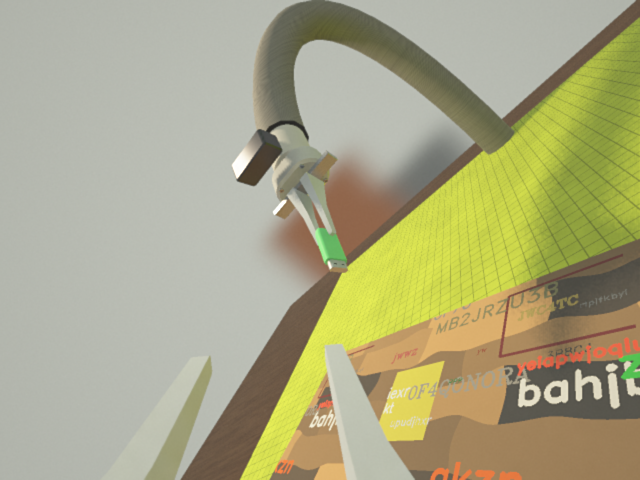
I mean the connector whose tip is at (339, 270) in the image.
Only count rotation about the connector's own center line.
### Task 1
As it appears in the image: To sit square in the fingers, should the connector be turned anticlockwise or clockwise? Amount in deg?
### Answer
18 degrees clockwise
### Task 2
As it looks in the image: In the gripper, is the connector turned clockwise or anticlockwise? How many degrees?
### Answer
18 degrees anticlockwise
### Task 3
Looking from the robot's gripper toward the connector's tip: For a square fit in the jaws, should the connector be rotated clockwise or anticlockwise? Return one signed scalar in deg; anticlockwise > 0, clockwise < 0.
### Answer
18
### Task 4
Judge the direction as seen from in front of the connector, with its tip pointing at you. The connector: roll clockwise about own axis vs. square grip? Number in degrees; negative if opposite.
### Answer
-18
